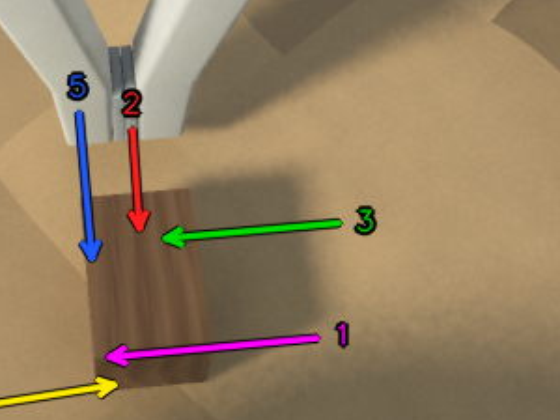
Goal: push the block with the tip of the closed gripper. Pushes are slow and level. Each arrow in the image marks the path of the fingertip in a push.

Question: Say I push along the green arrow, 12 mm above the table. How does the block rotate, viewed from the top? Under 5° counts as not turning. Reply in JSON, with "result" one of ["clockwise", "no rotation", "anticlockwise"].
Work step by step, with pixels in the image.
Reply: The push goes from (338, 223) to (166, 238).
In the image, it goes mostly left.
The center of mass is at (143, 289). Projected to the push's height, it's at (143, 282).
The push's line passes above the center of mass.
Pushing left, above the center of mass, turns it counterclockwise.
Answer: {"result": "anticlockwise"}
